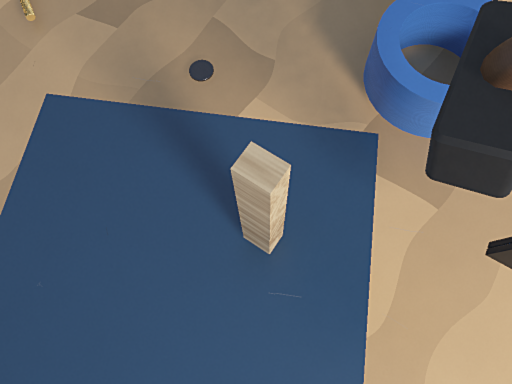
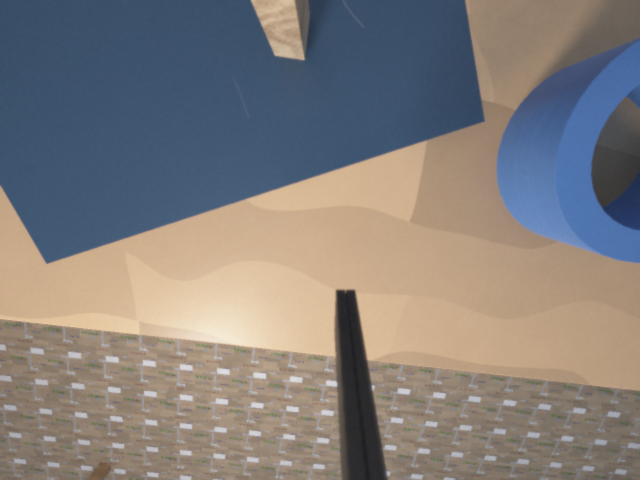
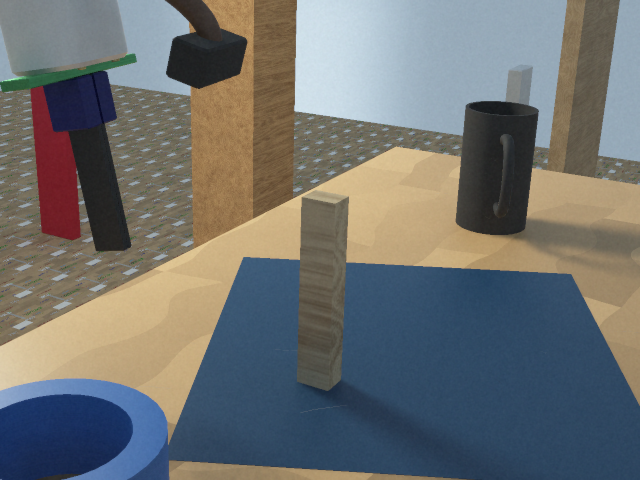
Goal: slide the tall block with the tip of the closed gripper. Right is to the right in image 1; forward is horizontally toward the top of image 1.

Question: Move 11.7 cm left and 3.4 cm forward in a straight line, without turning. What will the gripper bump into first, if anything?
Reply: The tall block
